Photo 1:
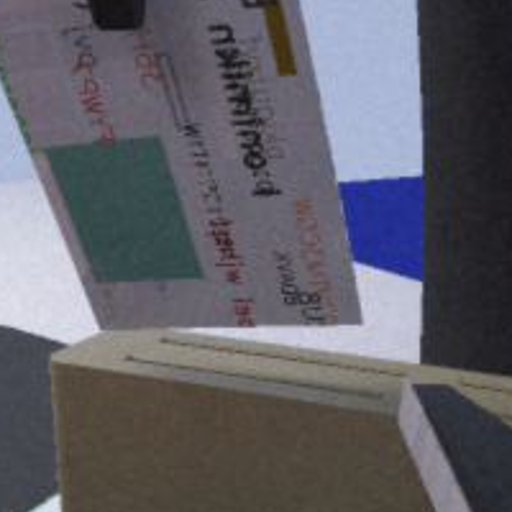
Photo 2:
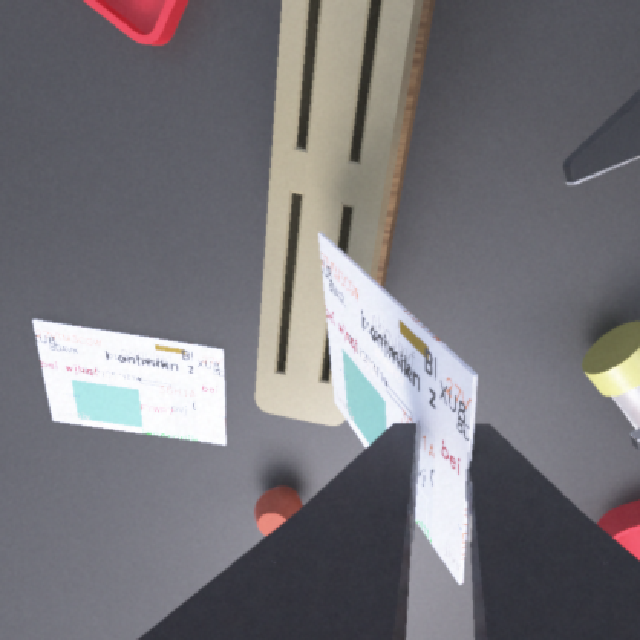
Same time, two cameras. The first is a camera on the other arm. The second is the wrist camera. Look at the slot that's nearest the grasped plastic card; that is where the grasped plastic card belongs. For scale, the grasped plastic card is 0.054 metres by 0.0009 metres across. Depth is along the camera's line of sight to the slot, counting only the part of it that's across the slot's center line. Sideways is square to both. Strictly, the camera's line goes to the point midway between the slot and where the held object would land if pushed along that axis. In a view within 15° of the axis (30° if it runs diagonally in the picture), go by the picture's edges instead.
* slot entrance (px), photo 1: [247, 374]
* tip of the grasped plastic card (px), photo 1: [227, 326]
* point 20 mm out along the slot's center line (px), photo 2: [324, 323]
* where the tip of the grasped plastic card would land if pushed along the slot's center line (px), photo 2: [333, 314]
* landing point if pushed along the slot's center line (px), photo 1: [227, 371]
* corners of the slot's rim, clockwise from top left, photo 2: [343, 205], [352, 208], [328, 382], [320, 380]
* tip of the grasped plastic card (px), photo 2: [328, 324]
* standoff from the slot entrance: 9.3 mm
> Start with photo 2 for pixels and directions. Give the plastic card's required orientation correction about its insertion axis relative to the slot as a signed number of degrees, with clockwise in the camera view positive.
12.5°
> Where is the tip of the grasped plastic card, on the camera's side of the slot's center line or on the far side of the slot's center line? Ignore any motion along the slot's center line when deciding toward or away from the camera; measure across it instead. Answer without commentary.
far side
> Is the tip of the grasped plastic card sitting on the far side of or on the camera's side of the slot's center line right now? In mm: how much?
4.1 mm to the far side
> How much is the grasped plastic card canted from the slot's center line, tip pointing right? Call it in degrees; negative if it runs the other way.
-26.2
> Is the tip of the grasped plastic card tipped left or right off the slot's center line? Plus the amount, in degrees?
26.2 degrees left
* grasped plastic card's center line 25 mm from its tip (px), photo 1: [197, 224]
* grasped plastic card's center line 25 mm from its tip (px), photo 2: [358, 361]
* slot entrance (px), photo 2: [335, 300]
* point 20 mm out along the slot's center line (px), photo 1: [246, 275]
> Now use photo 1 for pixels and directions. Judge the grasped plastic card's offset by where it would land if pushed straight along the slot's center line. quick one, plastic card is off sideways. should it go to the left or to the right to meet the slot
to the right
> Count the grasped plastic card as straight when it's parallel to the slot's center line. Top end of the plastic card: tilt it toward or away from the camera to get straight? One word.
away
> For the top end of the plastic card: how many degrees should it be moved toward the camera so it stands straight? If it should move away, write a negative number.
-25.4°
